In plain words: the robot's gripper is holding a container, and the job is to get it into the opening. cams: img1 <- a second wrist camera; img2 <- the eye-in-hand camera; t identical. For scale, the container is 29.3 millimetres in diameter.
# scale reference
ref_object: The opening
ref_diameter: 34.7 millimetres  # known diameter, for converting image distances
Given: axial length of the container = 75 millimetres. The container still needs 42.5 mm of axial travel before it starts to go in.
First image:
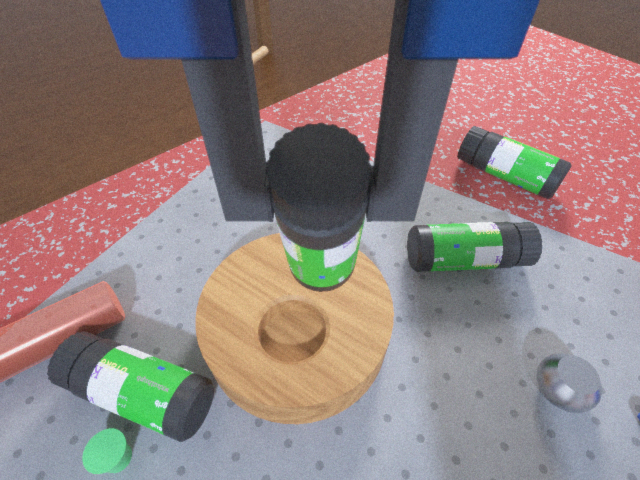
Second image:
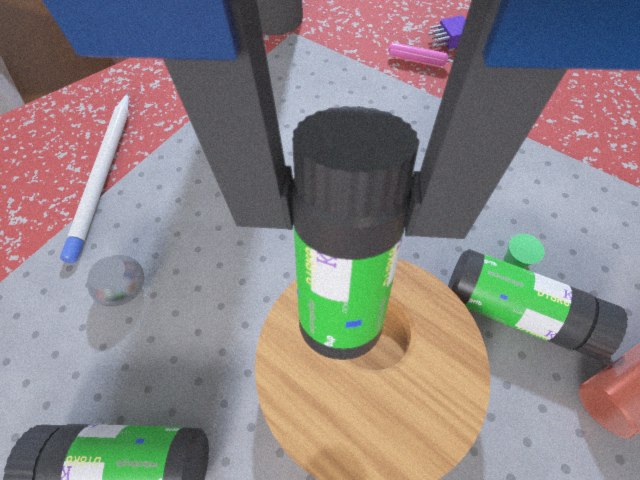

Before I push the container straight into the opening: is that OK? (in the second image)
No. Tilt the container's rear end 2 degrees left and 17 degrees toward the bottom of the picture, pivoting on its bottom. Shift the container 16.0 mm right and 9.4 mm toward the top of the picture. Then push it straight in.
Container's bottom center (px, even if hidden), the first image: [322, 260]
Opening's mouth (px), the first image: [291, 327]
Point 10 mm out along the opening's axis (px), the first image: [290, 318]
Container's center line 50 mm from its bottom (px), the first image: [320, 208]
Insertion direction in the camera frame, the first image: [0.00, 0.64, 0.77]
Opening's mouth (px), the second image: [373, 330]
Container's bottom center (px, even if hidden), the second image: [340, 324]
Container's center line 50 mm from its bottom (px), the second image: [348, 220]
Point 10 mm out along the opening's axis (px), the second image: [375, 324]
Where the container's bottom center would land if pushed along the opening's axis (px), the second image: [339, 351]
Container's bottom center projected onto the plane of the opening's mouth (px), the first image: [321, 309]
